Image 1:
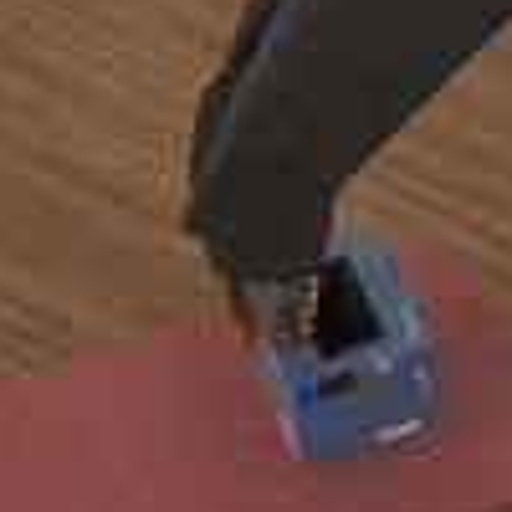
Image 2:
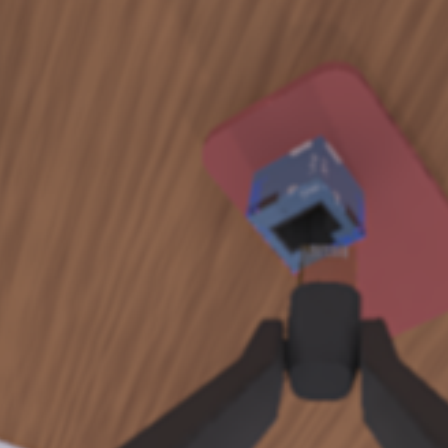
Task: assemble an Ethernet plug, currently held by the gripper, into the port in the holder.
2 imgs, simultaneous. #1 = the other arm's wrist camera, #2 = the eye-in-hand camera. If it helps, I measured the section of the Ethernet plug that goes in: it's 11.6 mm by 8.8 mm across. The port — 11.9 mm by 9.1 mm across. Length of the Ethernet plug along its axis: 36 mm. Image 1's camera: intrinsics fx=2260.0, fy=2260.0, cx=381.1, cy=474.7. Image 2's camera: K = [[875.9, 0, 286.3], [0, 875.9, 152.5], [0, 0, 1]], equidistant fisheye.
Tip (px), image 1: [285, 317]
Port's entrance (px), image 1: [334, 307]
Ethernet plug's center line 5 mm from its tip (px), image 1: [281, 291]
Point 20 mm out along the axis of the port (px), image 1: [322, 204]
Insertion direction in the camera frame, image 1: [0.05, 0.52, 0.86]
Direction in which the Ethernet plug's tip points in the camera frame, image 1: [0.07, 0.54, 0.84]
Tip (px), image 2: [329, 257]
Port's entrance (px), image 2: [305, 228]
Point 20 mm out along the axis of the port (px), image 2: [301, 288]
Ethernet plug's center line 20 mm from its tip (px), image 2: [324, 322]
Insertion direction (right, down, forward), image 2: [0.06, -0.51, 0.86]
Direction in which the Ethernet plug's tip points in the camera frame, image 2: [0.08, -0.54, 0.84]
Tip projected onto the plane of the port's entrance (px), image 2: [330, 245]
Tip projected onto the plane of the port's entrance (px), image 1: [288, 338]
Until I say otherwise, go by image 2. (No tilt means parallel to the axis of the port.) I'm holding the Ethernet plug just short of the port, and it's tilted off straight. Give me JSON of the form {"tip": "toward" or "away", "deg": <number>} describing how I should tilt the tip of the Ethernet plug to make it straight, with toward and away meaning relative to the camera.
{"tip": "away", "deg": 2}
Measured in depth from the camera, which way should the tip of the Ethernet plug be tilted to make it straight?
Away from the camera
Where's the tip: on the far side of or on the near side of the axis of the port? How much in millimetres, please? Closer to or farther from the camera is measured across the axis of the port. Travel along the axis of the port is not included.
4.3 mm to the far side
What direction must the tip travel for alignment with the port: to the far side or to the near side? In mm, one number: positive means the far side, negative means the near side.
-4.3
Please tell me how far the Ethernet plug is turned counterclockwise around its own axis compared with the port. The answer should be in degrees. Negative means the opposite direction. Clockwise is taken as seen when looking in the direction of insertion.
-31
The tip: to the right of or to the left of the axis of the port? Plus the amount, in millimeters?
5.3 mm right
